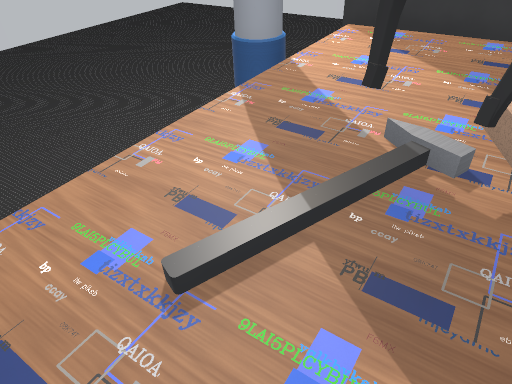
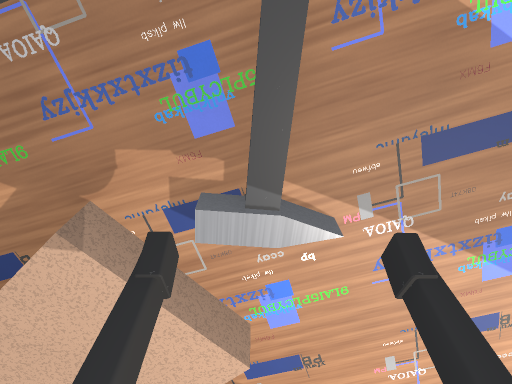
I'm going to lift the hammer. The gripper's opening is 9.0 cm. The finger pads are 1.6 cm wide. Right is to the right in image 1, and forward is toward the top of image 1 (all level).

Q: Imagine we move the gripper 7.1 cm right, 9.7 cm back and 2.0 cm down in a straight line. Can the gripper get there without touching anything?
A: Yes
